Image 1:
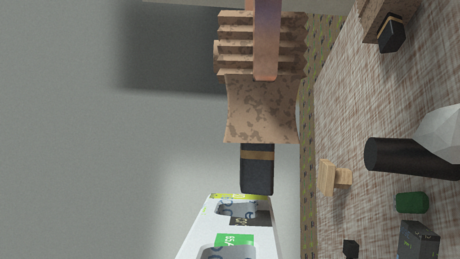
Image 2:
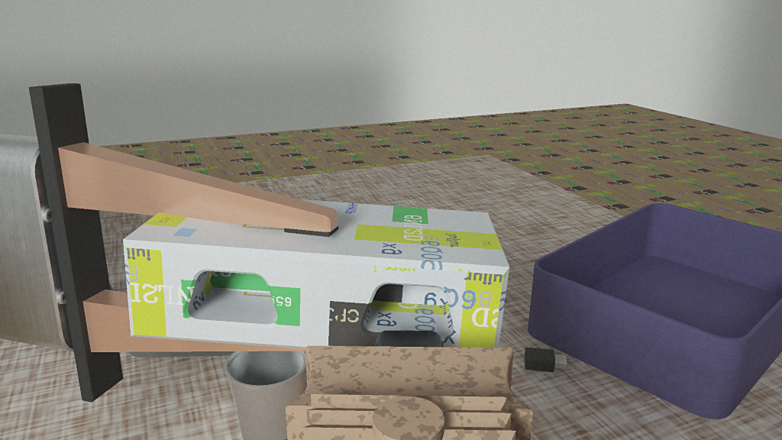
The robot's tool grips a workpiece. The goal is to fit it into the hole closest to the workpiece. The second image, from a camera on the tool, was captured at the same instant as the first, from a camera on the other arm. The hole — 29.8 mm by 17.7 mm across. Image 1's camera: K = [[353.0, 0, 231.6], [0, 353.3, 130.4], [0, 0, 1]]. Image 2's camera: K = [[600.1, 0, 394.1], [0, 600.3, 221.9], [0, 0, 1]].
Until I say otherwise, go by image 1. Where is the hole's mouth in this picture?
(236, 207)

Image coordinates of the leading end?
(255, 189)

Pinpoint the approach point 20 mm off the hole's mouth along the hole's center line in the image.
(237, 166)

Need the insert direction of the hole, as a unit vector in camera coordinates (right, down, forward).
[-0.02, 1.00, 0.05]

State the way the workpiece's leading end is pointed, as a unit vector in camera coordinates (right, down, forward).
[-0.02, 1.00, 0.05]

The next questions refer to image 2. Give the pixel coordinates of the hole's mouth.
(409, 311)

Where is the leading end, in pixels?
(408, 350)

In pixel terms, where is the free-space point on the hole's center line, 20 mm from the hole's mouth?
(409, 342)

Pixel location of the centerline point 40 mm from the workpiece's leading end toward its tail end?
(408, 432)

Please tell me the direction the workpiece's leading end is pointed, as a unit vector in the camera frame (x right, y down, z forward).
[0.03, -0.31, 0.95]

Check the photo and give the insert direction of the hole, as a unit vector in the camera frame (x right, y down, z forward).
[0.03, -0.31, 0.95]

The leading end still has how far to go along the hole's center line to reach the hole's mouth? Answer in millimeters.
9.1 mm

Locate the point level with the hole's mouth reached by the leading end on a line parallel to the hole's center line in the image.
(409, 335)

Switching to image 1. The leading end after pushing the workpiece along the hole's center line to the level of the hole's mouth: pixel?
(254, 208)

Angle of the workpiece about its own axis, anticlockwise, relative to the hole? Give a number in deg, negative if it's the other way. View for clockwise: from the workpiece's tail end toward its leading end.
3.8

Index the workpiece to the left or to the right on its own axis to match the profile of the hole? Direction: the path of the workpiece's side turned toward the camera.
Left

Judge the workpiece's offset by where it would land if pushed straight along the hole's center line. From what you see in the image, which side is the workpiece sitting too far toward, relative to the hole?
The right

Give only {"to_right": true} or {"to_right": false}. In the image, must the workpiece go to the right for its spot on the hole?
{"to_right": false}
